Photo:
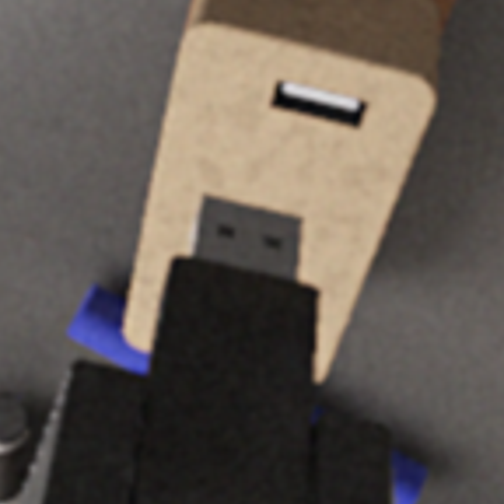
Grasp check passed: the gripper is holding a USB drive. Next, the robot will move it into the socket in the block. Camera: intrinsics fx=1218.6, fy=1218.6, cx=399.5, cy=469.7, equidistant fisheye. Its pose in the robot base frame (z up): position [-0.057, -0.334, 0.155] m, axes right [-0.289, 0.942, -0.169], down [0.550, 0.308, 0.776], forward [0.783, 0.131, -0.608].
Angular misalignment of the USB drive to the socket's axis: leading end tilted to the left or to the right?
Left

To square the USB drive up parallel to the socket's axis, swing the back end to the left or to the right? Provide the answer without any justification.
Left

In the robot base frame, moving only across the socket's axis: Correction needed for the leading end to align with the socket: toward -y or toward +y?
+y

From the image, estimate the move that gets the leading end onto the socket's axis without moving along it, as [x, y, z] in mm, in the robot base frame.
[0.7, 6.1, -0.8]

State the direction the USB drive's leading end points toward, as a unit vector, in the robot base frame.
[0.02, -0.17, -0.99]

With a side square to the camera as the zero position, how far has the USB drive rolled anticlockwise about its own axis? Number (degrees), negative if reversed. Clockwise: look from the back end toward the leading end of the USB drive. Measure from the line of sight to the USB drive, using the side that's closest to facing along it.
-9

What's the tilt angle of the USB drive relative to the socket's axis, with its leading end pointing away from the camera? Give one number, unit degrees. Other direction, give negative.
1
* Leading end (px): (248, 217)
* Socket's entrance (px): (318, 104)
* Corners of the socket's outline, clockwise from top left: (276, 78), (370, 102), (360, 130), (268, 107)
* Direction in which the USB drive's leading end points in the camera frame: [0.00, -0.80, 0.59]
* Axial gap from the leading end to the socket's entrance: 24.7 mm
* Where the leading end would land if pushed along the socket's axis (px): (274, 89)
